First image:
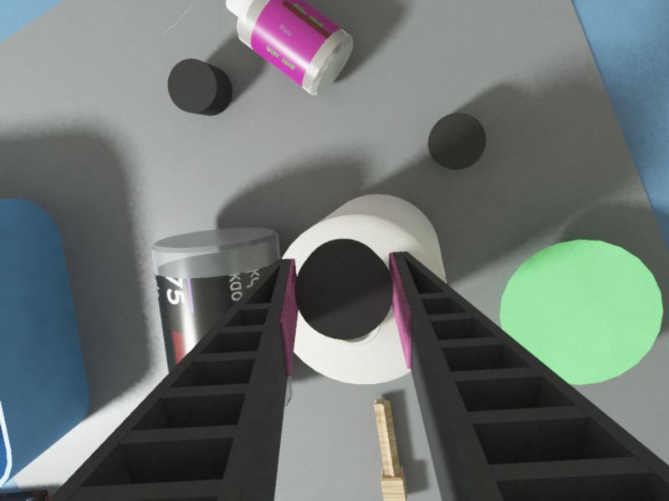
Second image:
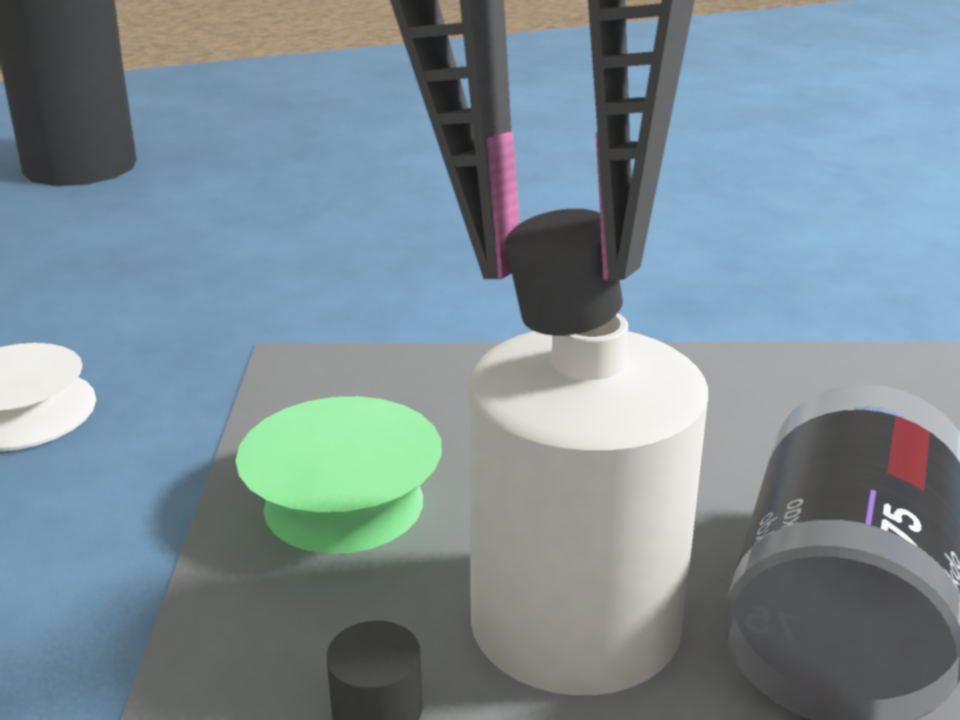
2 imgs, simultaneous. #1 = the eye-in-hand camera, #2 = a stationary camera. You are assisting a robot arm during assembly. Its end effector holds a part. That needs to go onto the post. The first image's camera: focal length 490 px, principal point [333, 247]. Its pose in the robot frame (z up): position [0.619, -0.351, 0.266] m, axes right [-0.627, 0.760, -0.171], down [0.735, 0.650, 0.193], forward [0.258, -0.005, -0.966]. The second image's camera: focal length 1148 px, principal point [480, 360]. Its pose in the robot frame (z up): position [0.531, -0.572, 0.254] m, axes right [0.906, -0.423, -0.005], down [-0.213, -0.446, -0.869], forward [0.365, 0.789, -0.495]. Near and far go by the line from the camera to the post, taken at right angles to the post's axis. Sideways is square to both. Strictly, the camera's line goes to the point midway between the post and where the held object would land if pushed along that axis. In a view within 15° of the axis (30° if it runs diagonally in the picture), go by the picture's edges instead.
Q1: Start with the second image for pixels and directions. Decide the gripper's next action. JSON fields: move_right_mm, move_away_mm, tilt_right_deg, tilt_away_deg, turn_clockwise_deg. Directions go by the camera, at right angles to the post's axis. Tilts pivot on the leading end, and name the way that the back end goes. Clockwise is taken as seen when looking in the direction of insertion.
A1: {"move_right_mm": 4.9, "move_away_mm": 16.3, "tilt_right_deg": 11, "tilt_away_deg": 4, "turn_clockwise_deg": 0}
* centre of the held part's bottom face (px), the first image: [343, 280]
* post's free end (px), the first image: [351, 319]
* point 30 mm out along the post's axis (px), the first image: [336, 354]
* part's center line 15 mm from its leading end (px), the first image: [343, 287]
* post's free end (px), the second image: [590, 322]
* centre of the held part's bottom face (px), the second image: [571, 308]
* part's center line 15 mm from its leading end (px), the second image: [562, 257]
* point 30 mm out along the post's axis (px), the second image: [594, 221]
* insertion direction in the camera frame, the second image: [0.00, 0.87, 0.49]
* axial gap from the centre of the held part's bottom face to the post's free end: 12.4 mm
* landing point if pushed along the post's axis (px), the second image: [570, 350]
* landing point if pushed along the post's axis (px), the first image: [348, 271]
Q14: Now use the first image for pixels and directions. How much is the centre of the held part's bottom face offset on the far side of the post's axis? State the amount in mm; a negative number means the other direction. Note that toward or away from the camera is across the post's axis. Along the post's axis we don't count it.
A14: -15.1
